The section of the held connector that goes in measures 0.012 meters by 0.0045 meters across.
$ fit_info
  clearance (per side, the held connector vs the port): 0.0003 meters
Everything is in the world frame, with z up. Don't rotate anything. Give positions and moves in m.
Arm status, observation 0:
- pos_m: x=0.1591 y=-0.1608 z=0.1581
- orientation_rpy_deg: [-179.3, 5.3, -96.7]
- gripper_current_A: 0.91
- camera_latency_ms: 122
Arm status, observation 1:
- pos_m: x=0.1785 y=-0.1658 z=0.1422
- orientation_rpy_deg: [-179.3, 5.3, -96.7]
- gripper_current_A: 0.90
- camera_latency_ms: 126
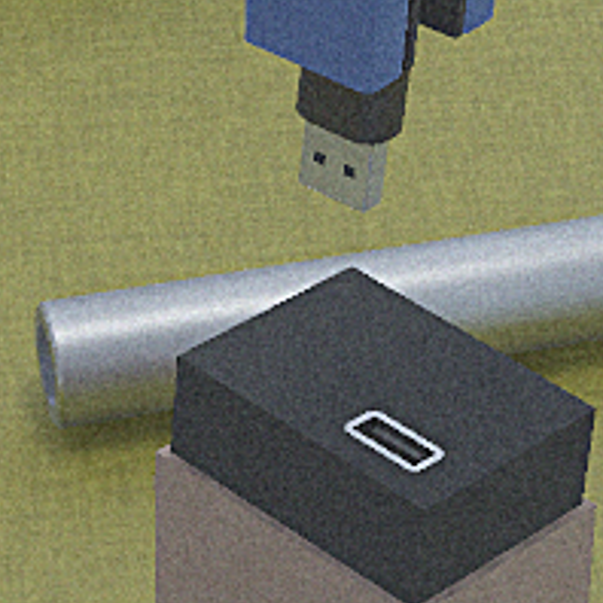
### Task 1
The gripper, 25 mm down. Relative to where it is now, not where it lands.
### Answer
x=0.0000 y=0.0000 z=-0.0250

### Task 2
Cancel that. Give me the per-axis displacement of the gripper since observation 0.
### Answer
x=0.0194 y=-0.0050 z=-0.0159
